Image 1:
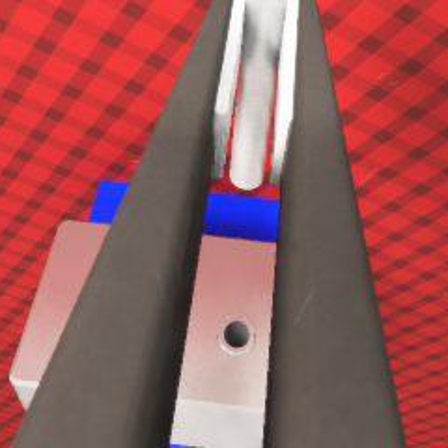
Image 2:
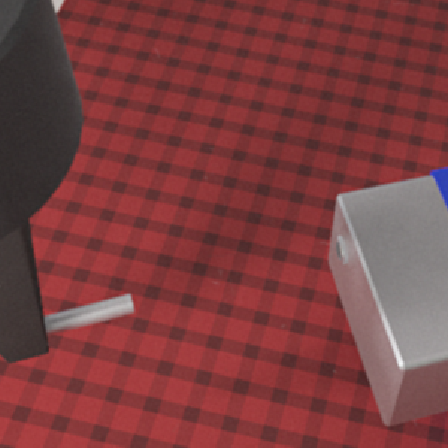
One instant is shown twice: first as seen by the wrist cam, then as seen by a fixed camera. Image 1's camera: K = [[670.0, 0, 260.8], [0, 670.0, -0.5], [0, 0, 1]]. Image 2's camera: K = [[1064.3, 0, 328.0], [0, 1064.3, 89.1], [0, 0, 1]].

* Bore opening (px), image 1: x=236, y=334
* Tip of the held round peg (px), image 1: x=246, y=175
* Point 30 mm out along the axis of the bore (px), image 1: x=242, y=286
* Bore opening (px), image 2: x=338, y=250
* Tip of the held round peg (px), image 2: x=132, y=303
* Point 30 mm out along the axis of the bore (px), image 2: x=261, y=268
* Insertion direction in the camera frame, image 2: [0.95, -0.17, 0.24]
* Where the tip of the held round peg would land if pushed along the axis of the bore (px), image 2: x=340, y=256
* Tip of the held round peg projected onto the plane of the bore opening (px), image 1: x=230, y=329
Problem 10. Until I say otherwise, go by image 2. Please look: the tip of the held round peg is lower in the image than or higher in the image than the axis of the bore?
Lower
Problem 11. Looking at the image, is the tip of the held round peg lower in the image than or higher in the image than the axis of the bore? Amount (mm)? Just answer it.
2.2 mm lower
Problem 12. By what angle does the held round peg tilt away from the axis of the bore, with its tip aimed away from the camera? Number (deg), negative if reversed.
-4
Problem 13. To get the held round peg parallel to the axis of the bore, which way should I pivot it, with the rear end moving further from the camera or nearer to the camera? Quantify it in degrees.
4° nearer
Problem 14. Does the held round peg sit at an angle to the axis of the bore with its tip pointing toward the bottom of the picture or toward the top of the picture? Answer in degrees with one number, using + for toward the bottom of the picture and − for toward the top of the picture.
-2
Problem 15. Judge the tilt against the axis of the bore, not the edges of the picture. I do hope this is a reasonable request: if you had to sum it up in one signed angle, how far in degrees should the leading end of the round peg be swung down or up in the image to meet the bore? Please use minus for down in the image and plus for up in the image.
-2°
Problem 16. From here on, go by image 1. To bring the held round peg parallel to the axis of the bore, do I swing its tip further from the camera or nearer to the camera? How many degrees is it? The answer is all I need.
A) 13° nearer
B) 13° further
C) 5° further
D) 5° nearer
C
